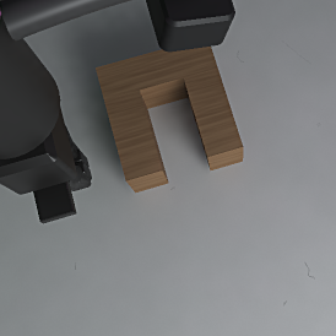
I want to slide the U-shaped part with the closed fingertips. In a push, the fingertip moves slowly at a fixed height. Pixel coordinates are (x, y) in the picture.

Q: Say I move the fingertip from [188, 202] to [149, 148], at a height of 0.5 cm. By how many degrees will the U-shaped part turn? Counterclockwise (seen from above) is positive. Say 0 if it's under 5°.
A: -19
